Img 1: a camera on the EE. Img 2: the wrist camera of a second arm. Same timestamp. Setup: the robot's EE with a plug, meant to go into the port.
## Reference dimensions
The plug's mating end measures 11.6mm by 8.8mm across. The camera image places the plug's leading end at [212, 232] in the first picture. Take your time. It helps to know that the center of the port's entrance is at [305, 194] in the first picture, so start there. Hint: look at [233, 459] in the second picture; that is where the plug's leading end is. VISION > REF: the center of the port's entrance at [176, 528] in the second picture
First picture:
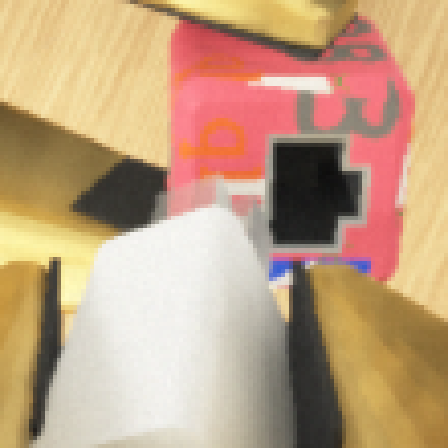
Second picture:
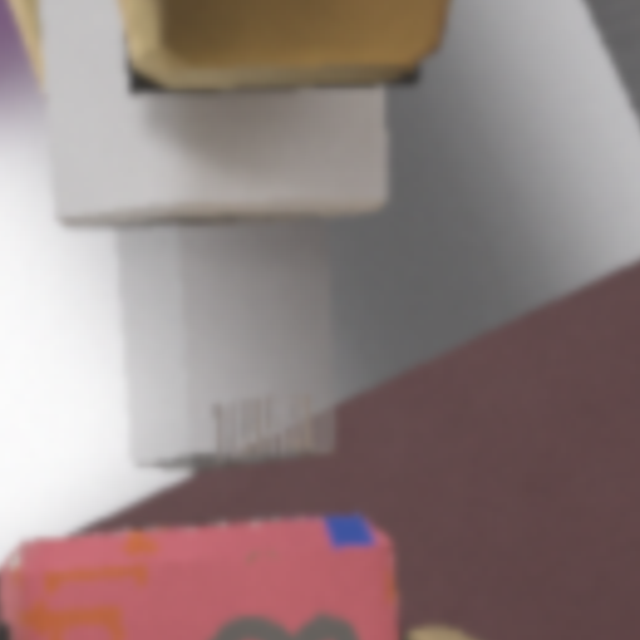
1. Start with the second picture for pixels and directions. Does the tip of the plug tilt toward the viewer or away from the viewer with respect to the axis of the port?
Away
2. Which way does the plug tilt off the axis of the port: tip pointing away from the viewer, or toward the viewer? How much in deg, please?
8° away
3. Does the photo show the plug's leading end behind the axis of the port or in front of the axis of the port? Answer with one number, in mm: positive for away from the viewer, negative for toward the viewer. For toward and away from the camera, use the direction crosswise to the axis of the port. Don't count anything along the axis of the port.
-9.0
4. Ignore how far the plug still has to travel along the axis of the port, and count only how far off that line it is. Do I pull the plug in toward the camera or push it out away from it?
Push it out away from the camera, 9.0 mm.
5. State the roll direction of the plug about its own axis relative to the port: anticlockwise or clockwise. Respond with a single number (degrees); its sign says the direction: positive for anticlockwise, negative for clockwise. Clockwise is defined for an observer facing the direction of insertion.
25
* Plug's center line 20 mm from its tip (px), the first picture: [193, 334]
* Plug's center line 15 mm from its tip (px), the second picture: [221, 219]
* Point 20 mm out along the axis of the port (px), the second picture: [154, 241]
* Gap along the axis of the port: 4.2 mm
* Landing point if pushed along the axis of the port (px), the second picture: [238, 524]
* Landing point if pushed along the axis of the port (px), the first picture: [209, 214]
